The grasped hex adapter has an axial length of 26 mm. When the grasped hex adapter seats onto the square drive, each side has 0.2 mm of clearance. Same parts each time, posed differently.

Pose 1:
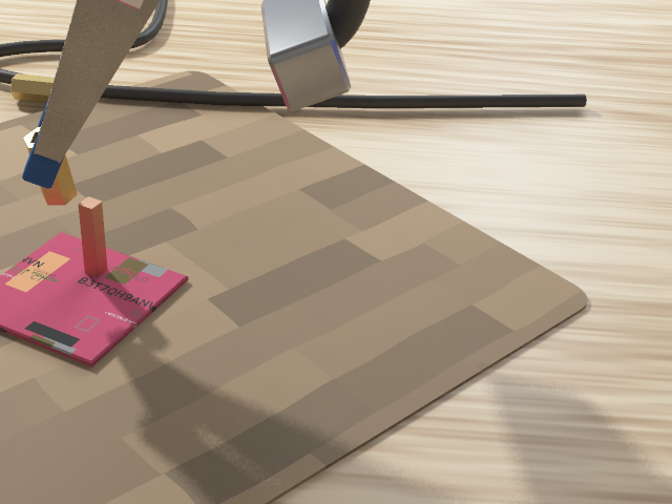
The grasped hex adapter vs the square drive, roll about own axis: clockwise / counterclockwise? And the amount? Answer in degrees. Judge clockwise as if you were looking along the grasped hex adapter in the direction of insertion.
counterclockwise, 24°

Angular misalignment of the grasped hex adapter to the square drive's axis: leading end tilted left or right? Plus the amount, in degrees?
right, 9°

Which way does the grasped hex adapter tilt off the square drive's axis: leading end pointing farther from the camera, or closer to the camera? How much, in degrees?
farther, 8°
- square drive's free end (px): (90, 202)
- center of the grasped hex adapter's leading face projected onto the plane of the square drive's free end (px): (61, 201)
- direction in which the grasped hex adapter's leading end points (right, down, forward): [0.05, 0.72, 0.69]

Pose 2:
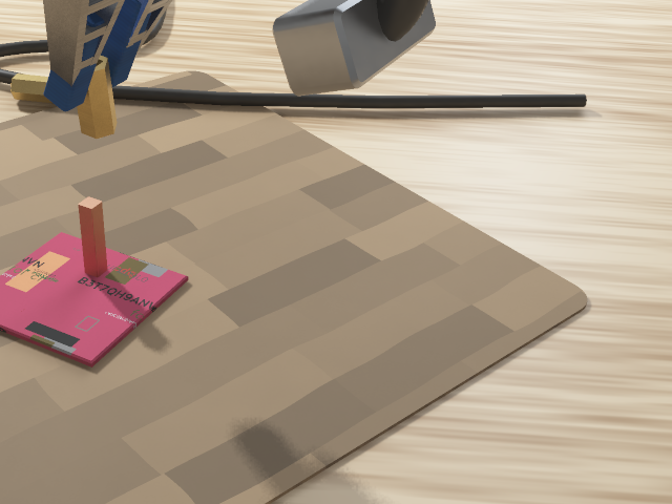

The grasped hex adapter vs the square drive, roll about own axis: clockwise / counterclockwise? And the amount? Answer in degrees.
clockwise, 3°

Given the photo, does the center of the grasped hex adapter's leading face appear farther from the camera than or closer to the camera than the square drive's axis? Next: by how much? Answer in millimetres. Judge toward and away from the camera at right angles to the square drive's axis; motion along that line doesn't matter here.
closer, 3.1 mm

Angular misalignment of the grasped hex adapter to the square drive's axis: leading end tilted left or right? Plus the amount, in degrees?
right, 4°

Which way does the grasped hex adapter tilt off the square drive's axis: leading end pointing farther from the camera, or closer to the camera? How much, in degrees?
farther, 8°
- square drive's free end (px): (90, 202)
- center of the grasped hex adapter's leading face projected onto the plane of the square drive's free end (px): (105, 206)
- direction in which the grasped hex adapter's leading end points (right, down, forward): [-0.03, 0.73, 0.68]

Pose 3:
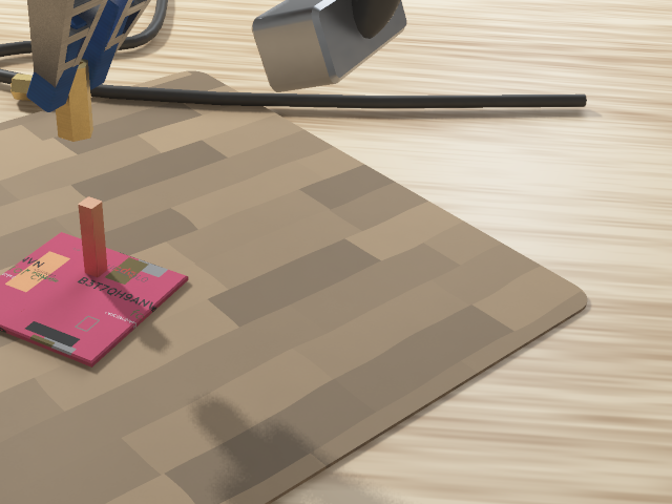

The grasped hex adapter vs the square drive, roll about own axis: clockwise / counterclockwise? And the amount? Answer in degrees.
0°

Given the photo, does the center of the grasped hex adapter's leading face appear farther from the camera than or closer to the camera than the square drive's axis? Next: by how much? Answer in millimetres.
farther, 2.4 mm

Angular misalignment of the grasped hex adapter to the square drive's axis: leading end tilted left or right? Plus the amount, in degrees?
0°

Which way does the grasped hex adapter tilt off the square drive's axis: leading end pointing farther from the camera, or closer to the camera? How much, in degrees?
closer, 1°
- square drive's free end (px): (90, 202)
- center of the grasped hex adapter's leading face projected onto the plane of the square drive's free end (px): (82, 199)
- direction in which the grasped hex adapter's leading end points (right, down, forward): [-0.06, 0.84, 0.55]

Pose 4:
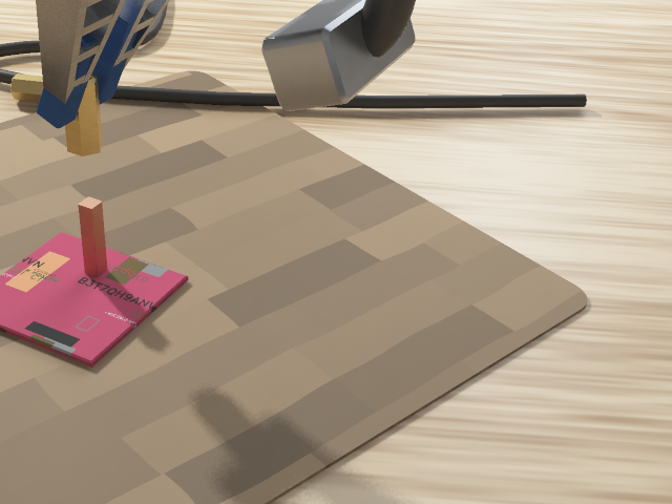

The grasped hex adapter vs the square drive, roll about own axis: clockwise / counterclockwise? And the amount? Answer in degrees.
0°

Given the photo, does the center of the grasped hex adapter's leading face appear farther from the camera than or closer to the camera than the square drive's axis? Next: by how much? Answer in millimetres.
0.0 mm

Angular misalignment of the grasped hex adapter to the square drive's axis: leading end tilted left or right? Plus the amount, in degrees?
0°

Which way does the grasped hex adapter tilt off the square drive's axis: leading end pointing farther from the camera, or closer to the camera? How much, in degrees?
0°
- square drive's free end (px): (90, 202)
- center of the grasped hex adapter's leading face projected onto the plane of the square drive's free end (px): (90, 202)
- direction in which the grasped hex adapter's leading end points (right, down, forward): [-0.06, 0.83, 0.55]

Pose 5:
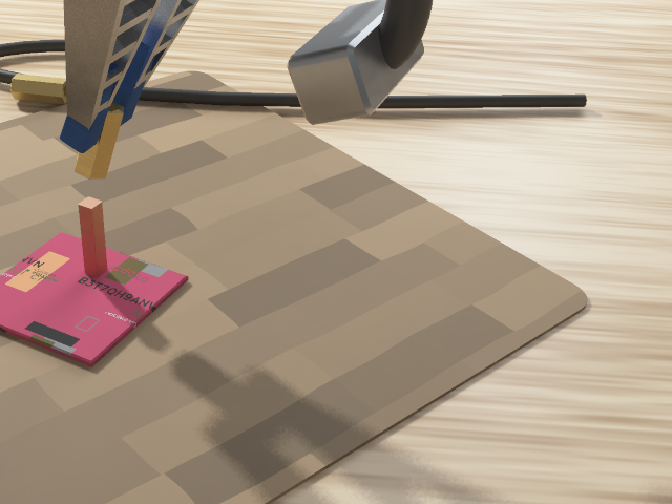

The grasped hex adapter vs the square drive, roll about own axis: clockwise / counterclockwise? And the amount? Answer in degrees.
counterclockwise, 4°

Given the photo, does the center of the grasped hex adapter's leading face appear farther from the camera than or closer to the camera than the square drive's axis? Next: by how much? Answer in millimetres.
farther, 3.3 mm

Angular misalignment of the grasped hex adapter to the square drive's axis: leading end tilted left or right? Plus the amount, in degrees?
left, 17°

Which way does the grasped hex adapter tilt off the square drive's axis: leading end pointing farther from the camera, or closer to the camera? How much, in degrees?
closer, 2°
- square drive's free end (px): (90, 202)
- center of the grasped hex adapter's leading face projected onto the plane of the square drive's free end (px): (92, 197)
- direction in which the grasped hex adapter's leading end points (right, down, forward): [-0.34, 0.84, 0.43]

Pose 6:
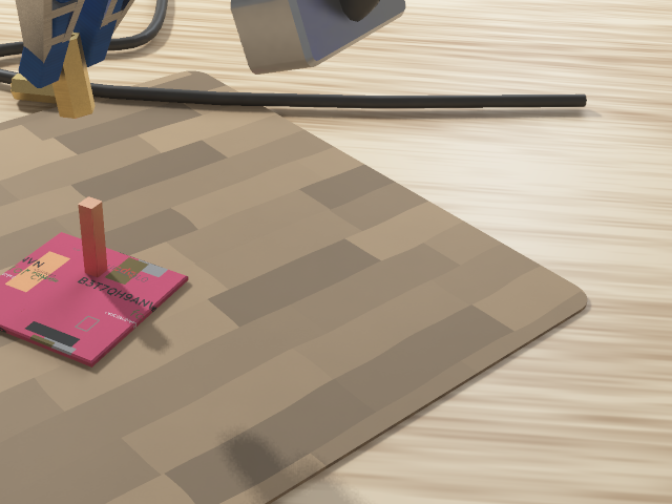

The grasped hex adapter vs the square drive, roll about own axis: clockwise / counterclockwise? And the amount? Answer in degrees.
counterclockwise, 1°

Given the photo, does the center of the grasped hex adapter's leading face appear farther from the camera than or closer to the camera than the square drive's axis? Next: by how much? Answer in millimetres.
closer, 1.1 mm

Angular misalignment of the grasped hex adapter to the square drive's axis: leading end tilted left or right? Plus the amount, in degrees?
right, 7°

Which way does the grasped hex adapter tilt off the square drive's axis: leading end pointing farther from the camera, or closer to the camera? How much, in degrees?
closer, 6°
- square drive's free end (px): (90, 202)
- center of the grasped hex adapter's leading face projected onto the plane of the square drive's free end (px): (86, 204)
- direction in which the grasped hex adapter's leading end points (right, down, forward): [0.08, 0.87, 0.49]

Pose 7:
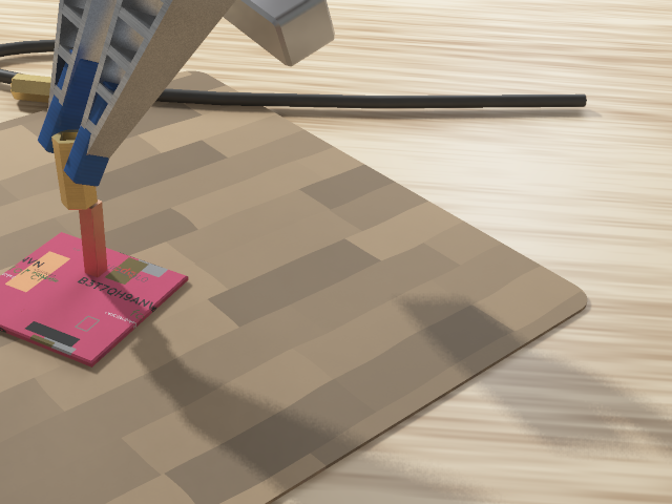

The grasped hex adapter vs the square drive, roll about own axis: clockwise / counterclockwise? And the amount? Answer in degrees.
counterclockwise, 30°

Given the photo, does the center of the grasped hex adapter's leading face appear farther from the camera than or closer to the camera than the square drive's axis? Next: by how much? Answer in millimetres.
closer, 0.4 mm

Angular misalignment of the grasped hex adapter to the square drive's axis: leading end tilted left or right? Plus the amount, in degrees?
right, 2°

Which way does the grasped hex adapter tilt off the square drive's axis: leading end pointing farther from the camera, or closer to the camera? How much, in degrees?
closer, 3°
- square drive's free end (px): (90, 202)
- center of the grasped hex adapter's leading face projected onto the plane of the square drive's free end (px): (79, 204)
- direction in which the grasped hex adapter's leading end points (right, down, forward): [-0.01, 0.86, 0.52]

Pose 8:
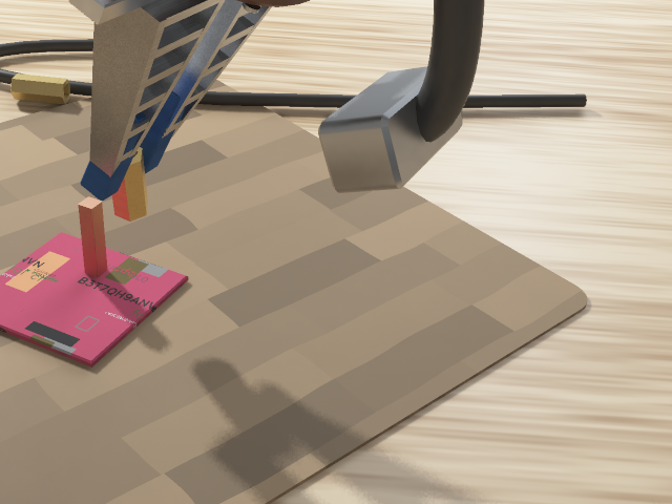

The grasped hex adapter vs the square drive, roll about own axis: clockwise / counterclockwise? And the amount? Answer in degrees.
0°

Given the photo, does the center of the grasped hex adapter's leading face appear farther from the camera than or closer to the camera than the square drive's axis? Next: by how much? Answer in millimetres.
closer, 10.3 mm

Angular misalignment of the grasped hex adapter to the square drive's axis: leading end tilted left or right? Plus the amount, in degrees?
right, 3°

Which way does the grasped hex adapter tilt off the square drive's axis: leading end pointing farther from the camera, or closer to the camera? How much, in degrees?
farther, 13°
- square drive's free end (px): (90, 202)
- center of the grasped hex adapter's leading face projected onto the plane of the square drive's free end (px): (131, 214)
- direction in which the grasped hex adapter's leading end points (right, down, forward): [-0.06, 0.68, 0.73]
